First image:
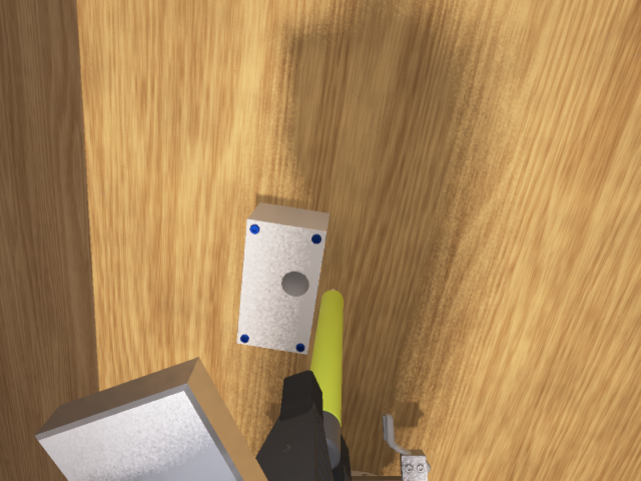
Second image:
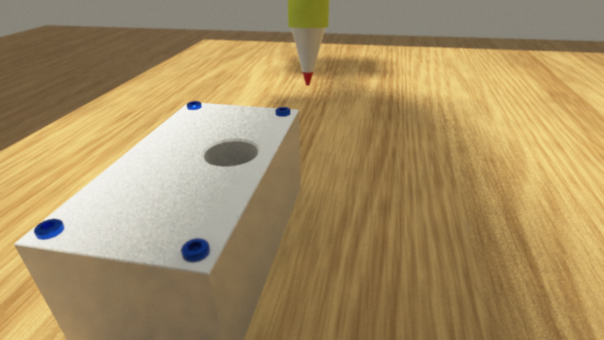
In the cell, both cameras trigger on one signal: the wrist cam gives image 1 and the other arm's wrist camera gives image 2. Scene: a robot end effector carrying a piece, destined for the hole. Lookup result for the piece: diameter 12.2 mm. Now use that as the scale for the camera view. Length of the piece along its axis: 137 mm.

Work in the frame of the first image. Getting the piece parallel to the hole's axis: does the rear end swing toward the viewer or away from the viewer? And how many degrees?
away, 7°

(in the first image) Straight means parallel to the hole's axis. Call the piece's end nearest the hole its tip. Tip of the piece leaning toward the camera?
No

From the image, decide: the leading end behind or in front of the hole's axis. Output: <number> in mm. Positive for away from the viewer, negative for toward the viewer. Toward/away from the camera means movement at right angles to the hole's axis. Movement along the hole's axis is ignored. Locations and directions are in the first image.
-12.3

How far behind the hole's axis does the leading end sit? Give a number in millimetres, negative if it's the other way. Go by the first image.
-12.3

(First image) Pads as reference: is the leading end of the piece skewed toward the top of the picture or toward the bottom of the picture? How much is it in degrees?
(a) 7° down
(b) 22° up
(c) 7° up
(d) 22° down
a

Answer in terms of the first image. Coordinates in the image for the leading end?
(333, 289)

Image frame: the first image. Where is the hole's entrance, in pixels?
(295, 284)

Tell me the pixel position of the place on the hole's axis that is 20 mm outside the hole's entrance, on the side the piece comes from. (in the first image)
(290, 299)

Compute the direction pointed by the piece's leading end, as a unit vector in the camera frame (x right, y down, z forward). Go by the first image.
[0.06, -0.23, 0.97]

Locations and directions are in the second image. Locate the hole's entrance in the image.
(230, 151)

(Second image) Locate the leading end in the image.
(307, 85)

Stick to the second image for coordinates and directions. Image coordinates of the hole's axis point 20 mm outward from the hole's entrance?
(223, 94)

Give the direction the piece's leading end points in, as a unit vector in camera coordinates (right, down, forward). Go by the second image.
[0.00, 0.91, 0.41]

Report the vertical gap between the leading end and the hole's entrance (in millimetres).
20.4 mm

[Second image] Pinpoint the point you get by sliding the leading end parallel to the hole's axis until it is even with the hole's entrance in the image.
(308, 141)

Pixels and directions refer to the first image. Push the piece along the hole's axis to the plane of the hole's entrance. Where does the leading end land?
(334, 274)
